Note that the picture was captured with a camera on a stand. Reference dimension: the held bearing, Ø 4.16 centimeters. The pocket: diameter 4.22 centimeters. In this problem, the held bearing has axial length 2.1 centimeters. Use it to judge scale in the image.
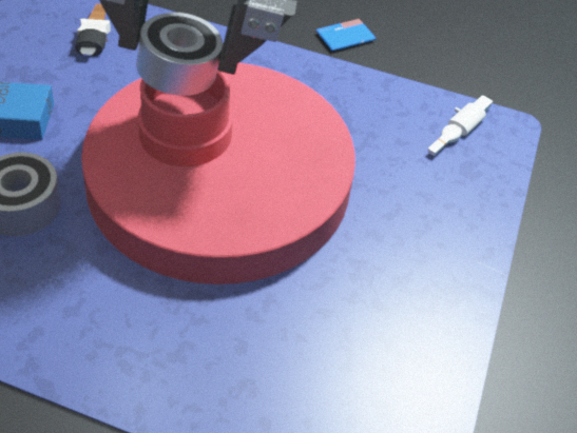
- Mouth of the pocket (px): [185, 85]
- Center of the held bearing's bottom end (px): [176, 68]
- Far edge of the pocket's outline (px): [184, 60]
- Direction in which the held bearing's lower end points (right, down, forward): [-0.23, 0.71, 0.67]
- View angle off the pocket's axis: 49°
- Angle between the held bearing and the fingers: 0°
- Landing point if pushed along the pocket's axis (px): [176, 85]
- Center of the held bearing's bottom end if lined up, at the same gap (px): [185, 68]
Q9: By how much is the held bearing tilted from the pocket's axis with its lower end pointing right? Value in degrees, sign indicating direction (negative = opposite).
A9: -9
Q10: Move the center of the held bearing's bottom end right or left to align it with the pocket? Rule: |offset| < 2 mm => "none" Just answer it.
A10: Right
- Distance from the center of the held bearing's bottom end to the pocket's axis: 4.5 mm
